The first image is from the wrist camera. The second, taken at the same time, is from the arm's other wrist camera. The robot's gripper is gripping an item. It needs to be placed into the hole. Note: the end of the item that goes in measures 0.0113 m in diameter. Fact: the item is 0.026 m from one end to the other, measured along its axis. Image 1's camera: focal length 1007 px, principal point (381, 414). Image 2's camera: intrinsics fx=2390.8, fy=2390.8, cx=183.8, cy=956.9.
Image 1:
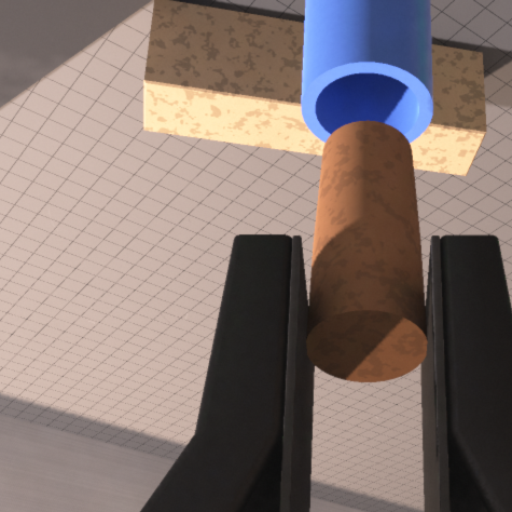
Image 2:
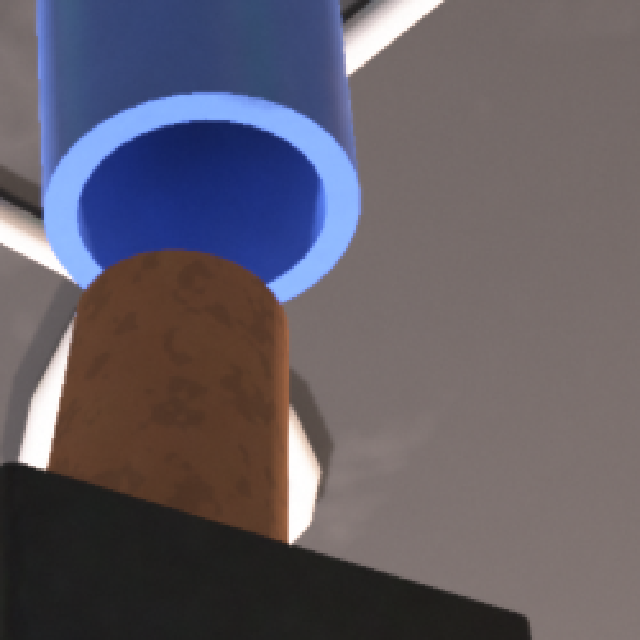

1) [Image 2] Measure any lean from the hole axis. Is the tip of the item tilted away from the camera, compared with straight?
Yes

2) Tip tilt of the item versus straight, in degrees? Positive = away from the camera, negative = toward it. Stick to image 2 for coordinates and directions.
+4°

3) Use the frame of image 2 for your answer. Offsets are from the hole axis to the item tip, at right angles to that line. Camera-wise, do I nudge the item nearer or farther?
farther

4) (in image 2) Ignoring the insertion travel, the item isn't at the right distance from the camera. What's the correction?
Move it farther from the camera.

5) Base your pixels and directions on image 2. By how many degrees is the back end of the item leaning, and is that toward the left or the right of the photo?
6°, toward the left.

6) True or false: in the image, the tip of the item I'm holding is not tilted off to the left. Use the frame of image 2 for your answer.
True
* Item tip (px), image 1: (367, 155)
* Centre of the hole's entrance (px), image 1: (367, 110)
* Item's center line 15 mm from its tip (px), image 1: (367, 258)
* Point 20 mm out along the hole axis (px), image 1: (366, 255)
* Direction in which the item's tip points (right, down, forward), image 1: [-0.01, -0.85, 0.53]
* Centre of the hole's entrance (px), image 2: (201, 214)
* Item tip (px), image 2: (181, 330)
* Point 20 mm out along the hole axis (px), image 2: (225, 553)
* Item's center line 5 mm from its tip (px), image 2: (174, 411)
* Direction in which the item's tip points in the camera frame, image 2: [0.07, -0.87, 0.49]
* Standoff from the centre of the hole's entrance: 8 mm
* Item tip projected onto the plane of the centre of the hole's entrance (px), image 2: (173, 204)
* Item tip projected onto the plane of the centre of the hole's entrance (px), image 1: (367, 101)
